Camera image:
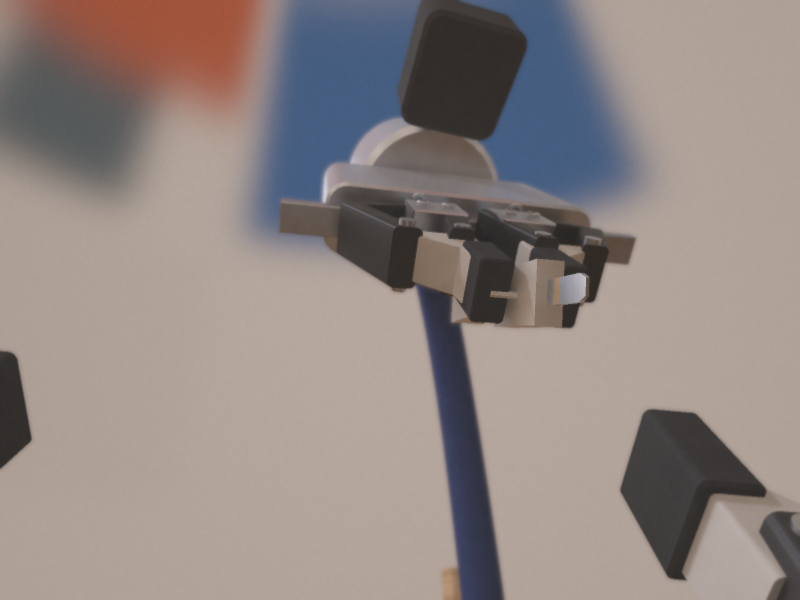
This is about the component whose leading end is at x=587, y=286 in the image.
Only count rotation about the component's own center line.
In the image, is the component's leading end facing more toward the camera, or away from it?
toward
